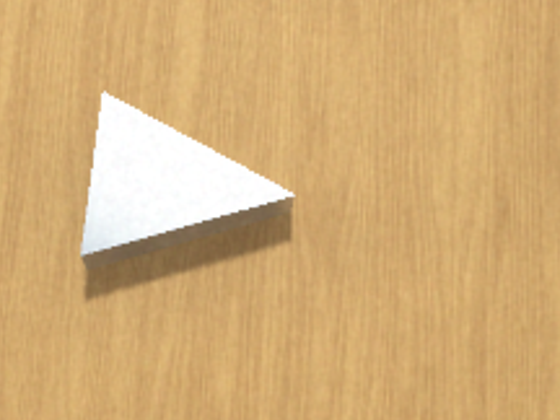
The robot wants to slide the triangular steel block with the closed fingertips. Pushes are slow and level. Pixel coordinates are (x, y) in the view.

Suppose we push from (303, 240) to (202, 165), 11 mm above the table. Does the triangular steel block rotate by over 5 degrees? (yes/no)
yes
